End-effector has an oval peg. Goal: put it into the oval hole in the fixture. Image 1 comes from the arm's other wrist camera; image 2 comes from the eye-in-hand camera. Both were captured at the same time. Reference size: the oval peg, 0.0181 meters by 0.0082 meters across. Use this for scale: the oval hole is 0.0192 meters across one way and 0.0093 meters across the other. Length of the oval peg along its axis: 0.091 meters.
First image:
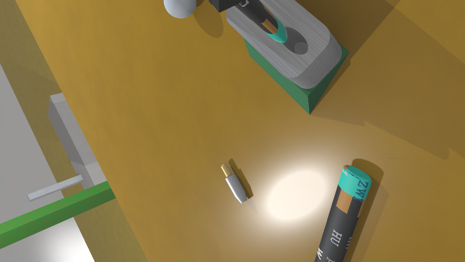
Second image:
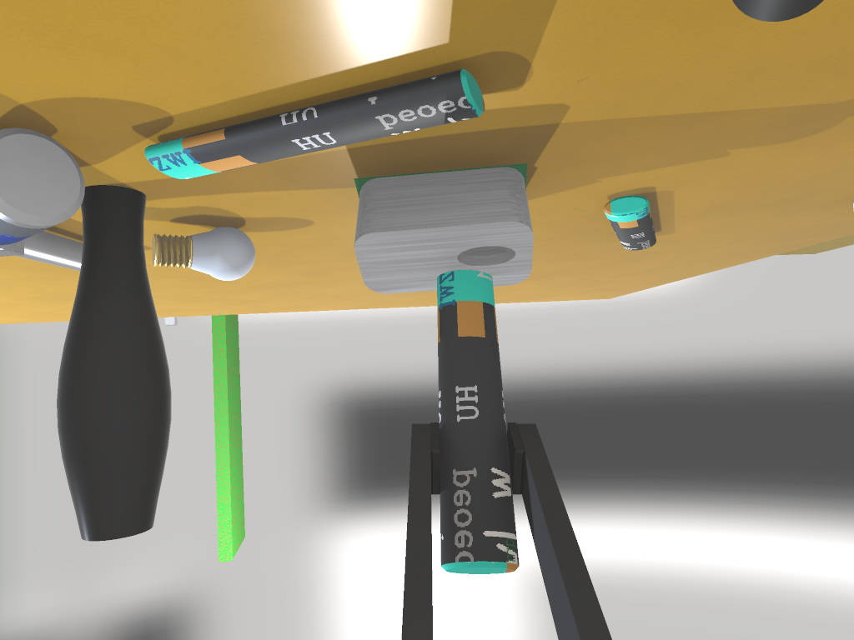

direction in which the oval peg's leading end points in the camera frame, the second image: [0.00, -0.79, 0.61]
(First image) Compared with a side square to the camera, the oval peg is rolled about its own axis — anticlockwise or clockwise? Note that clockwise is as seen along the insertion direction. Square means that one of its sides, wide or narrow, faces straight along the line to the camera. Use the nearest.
clockwise
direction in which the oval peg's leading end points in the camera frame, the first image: [0.46, 0.10, 0.88]
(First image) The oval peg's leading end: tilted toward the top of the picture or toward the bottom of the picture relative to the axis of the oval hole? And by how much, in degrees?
0°
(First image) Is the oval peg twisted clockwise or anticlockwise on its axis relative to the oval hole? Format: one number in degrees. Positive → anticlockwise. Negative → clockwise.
-6
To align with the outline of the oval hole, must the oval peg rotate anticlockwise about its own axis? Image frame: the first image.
yes
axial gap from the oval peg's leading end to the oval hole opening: 6.6 mm
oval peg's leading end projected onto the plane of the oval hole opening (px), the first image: [280, 34]
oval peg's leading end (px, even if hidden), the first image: [275, 29]
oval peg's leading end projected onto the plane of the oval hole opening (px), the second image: [463, 261]
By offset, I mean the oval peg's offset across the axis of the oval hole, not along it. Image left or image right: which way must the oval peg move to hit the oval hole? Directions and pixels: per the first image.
Image right
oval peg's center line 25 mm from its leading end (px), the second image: [467, 338]
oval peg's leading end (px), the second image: [464, 276]
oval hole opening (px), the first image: [293, 40]
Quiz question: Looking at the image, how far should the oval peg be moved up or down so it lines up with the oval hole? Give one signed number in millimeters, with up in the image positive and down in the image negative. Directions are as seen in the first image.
-4.4 mm
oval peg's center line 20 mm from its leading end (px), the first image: [259, 13]
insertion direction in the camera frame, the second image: [0.00, -0.79, 0.61]
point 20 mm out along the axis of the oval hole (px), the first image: [278, 26]
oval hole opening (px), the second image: [486, 256]
